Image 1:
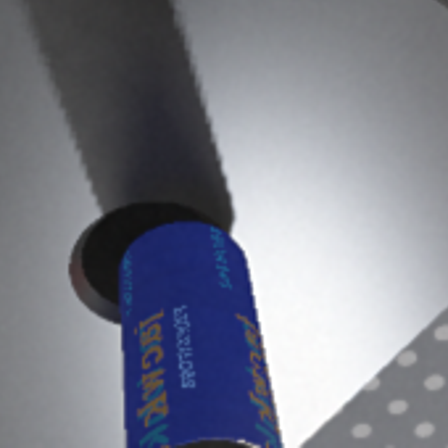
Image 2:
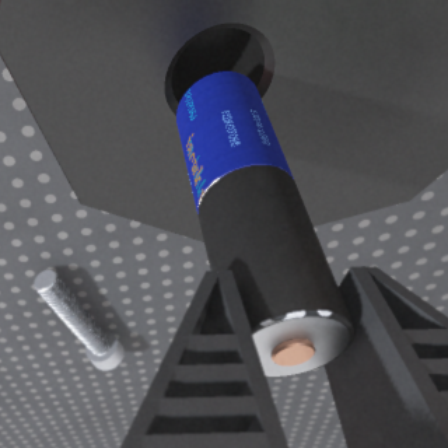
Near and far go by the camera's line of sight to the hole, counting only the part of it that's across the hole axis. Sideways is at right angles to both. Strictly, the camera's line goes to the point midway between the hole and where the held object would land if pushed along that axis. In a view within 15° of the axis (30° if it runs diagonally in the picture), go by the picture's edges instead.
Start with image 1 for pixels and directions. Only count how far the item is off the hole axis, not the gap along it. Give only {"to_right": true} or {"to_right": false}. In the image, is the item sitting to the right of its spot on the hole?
{"to_right": true}

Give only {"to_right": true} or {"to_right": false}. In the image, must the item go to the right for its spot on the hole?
{"to_right": false}

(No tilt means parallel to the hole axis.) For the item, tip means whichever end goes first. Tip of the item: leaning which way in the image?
Right

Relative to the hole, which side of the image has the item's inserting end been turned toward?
Right

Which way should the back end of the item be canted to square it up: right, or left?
It should be canted right.

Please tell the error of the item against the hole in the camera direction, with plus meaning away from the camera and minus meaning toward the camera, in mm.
-2.2 mm

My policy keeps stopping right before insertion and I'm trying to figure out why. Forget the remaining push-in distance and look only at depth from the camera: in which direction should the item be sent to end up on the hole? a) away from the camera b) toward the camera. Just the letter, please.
a
